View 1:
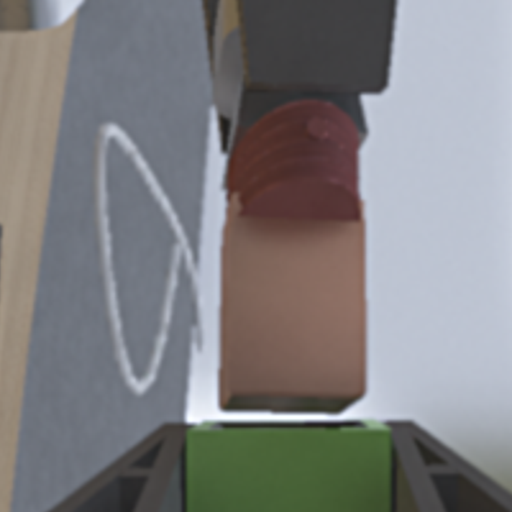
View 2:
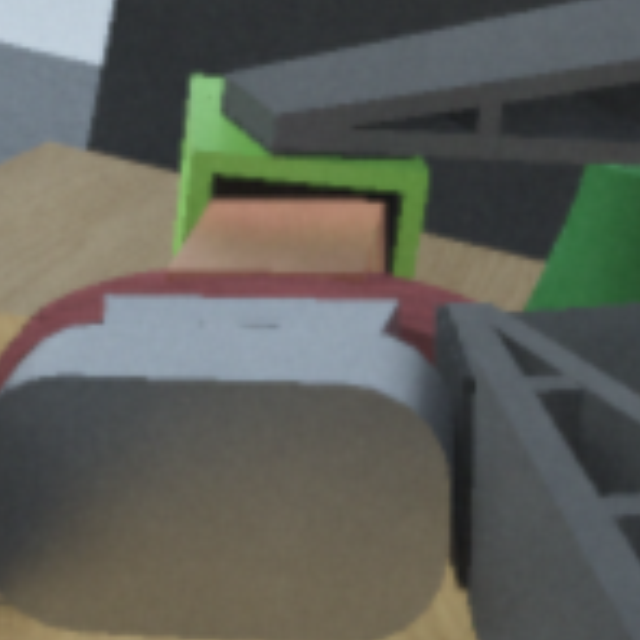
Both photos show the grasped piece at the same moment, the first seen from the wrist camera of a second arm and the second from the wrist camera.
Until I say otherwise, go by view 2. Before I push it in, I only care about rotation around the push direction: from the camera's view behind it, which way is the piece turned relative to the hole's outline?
Counterclockwise
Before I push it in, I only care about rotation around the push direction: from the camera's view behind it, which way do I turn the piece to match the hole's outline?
Clockwise
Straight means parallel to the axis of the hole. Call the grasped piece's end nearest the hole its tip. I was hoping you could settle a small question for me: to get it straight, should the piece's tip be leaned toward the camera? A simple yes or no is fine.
Yes
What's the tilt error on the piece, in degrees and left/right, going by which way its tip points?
9° right
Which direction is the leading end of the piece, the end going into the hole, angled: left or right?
right
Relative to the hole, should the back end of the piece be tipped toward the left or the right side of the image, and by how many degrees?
Toward the right side, 9 degrees
